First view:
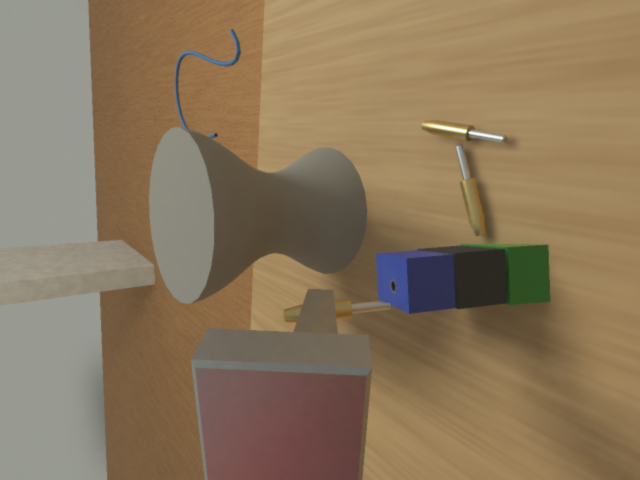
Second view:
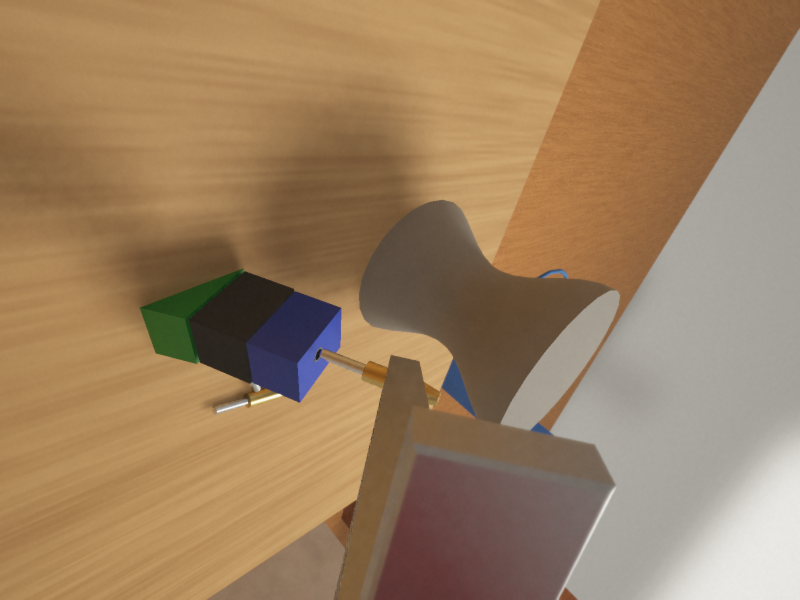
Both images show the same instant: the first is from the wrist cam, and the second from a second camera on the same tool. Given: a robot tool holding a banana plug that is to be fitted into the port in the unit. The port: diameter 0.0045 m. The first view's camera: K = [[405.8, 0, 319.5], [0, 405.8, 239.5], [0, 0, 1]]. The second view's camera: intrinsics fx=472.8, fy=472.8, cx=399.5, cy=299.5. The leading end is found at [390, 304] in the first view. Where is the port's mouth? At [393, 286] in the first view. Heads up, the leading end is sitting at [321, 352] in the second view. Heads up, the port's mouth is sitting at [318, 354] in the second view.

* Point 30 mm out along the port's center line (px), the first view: [327, 293]
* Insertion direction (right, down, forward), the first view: [0.97, -0.07, 0.24]
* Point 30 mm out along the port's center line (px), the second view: [390, 382]
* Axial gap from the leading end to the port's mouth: 3.8 mm
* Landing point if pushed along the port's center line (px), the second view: [312, 349]
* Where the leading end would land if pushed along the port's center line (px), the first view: [398, 303]
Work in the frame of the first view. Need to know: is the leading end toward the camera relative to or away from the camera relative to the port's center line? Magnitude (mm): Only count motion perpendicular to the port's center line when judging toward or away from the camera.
Toward, 2.8 mm
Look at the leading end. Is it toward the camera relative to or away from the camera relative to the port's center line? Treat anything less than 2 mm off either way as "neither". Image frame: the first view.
Toward
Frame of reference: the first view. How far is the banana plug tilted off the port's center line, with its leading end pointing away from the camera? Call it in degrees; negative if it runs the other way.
0.0
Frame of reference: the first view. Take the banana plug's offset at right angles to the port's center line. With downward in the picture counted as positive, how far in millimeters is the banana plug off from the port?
+7.6 mm
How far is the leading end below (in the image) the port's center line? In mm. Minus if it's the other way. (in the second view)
-0.9
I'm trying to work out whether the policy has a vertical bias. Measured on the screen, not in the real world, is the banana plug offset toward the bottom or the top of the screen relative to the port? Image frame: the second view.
Top
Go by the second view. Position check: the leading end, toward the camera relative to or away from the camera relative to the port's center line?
Toward
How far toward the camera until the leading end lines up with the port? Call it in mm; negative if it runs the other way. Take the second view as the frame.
-8.0
